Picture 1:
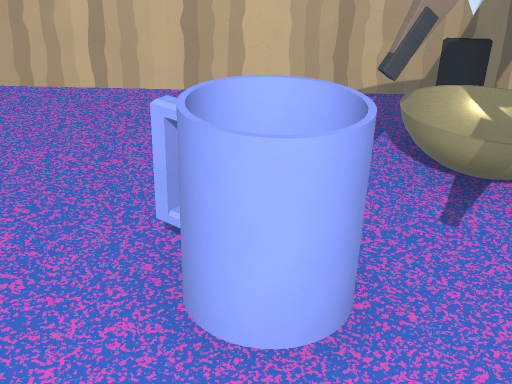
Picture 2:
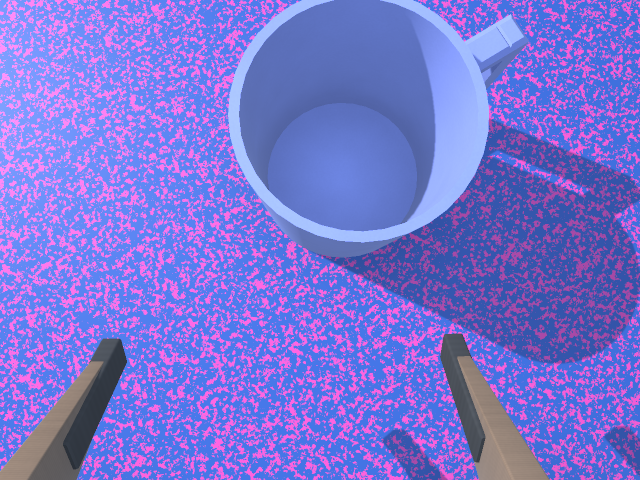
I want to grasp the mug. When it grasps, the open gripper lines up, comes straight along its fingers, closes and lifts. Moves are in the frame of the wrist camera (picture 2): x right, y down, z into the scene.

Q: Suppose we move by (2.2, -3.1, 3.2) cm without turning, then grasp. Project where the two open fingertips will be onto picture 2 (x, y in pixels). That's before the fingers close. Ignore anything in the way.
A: (215, 249) and (476, 246)

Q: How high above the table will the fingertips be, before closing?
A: 6.7 cm

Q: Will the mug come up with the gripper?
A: No
